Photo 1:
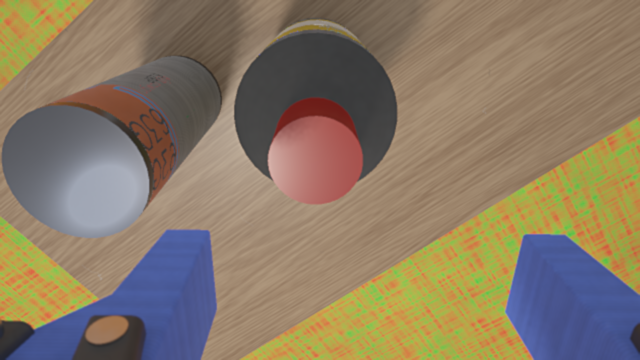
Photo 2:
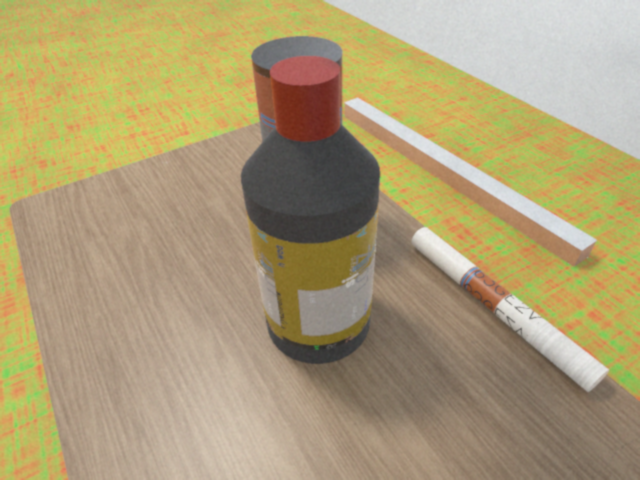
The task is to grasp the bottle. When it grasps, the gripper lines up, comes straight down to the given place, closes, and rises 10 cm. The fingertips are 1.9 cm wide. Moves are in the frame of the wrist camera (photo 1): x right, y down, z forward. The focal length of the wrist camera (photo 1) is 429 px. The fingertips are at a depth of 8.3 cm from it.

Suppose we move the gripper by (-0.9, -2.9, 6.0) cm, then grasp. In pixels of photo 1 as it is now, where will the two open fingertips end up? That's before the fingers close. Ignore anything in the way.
(231, 146) and (404, 148)

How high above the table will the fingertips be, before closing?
14.5 cm

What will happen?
It's held firmly, and lifts cleanly.
